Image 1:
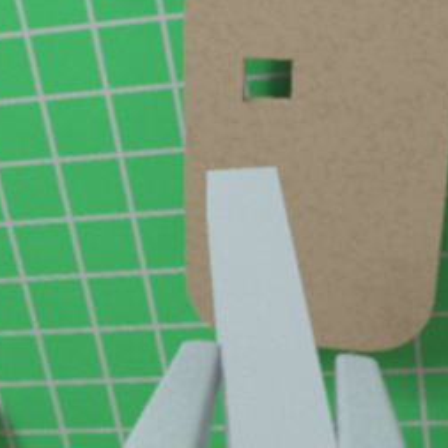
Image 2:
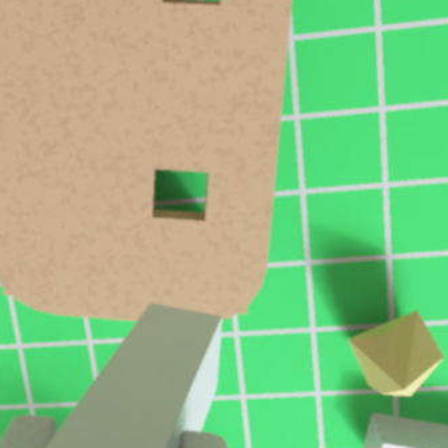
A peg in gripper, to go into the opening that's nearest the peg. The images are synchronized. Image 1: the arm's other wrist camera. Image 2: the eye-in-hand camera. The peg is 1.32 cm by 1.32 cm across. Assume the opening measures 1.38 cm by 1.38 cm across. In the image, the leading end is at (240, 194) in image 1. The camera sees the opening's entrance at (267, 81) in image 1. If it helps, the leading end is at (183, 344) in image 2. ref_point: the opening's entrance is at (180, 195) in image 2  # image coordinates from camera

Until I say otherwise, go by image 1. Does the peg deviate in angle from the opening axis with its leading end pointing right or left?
Left
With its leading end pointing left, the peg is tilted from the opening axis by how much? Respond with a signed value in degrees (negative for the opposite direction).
14.9
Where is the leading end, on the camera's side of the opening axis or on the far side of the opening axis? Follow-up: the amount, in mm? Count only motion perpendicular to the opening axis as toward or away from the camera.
Far side, 0.1 mm
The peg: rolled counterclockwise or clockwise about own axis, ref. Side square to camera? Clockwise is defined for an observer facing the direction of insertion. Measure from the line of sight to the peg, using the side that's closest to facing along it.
Clockwise
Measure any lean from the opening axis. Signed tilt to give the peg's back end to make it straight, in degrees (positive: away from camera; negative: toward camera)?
-10.4°
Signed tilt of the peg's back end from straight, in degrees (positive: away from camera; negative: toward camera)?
+10.4°
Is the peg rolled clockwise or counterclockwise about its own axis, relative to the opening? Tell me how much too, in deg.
0.0 deg
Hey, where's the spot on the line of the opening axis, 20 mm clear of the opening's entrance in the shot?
(261, 109)
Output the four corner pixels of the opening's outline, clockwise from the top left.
(243, 56), (292, 59), (291, 105), (242, 102)
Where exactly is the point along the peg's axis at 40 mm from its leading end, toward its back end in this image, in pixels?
(268, 381)
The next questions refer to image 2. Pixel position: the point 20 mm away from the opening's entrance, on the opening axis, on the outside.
(180, 232)
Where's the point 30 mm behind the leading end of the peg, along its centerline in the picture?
(143, 421)
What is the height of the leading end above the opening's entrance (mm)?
63.0 mm
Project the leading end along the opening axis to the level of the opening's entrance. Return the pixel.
(180, 195)
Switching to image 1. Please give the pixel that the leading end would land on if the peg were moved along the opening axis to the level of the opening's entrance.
(267, 81)
